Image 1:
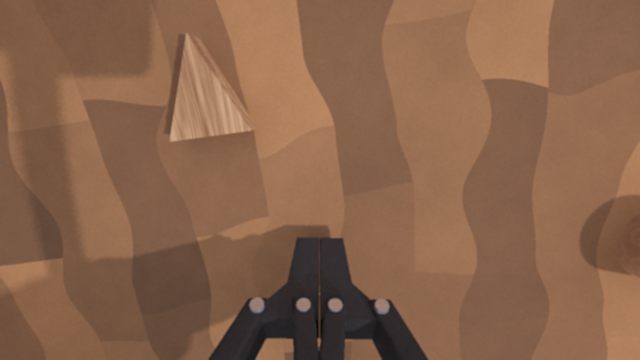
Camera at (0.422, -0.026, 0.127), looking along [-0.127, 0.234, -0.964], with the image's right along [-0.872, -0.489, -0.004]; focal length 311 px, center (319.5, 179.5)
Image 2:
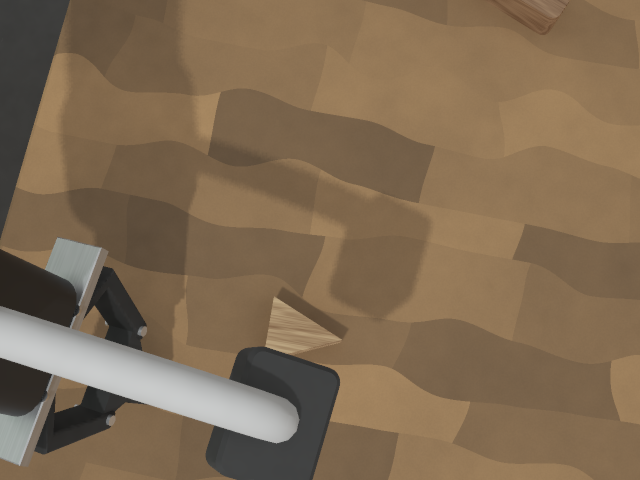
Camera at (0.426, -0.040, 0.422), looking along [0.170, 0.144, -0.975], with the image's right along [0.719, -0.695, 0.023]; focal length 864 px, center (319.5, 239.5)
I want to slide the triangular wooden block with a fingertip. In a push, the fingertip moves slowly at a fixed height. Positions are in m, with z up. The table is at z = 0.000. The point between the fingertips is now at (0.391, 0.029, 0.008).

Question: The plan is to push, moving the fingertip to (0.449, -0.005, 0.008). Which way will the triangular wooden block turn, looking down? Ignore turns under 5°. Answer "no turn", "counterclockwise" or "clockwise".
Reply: counterclockwise

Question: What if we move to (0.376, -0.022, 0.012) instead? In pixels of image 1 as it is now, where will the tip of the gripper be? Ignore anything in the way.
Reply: (420, 164)

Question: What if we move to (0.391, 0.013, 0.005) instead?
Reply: (338, 214)

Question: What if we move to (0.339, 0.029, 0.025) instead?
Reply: (437, 328)
